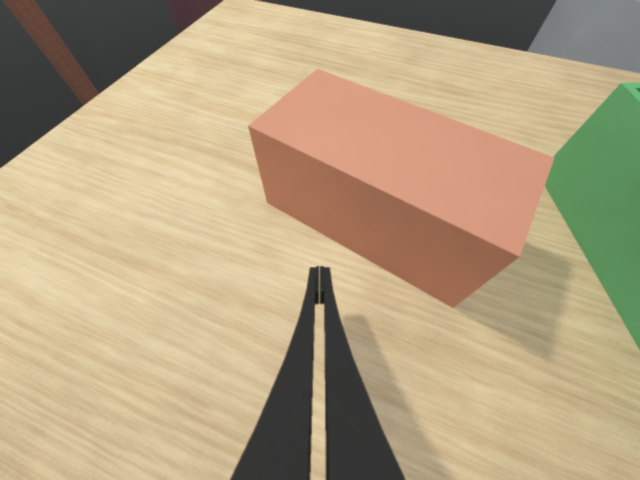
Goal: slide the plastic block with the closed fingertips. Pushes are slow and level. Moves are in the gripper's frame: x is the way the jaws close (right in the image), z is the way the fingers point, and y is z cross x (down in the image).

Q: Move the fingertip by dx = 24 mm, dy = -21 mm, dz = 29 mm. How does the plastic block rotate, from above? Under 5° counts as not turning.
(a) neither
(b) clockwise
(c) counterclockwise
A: a

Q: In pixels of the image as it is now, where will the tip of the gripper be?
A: (372, 200)

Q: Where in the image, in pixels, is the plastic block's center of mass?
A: (383, 184)

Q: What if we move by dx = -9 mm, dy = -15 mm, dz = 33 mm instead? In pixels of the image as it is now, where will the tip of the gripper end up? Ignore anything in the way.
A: (301, 210)

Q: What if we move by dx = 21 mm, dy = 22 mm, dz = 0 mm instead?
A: (369, 318)
